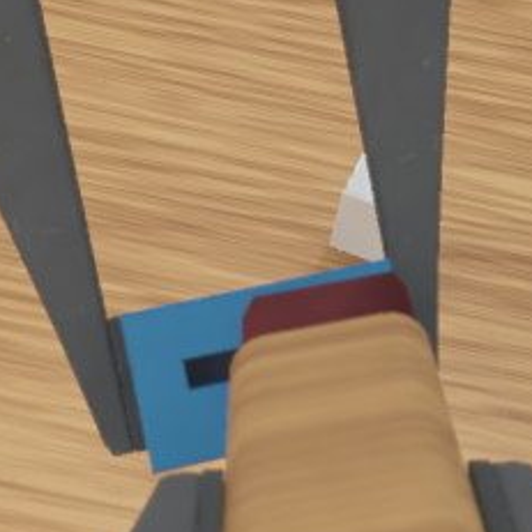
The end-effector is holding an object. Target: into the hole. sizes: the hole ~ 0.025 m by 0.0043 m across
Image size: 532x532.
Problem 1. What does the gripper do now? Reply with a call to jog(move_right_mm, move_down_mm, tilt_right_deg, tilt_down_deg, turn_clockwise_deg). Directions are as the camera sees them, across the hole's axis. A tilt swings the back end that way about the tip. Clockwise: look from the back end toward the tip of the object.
jog(-6.4, 9.6, 3, -21, 0)
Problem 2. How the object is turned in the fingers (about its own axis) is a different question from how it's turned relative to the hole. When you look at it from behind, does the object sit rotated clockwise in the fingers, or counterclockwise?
counterclockwise
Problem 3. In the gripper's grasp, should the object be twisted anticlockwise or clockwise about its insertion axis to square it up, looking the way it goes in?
Clockwise
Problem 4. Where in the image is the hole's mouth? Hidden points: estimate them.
(274, 356)
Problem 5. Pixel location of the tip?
(322, 285)
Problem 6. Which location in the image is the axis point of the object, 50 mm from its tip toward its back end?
(340, 437)
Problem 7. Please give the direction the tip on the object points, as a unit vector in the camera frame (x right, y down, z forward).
[-0.02, -0.31, 0.95]
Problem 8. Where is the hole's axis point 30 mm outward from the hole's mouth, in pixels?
(292, 358)
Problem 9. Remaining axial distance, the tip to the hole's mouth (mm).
Hard to tell when looking along the axis: about 0 to 10 mm. A look from the side would settle it.
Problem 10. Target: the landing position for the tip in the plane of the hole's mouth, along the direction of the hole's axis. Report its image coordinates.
(320, 286)
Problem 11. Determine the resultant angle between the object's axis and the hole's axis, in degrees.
21 degrees
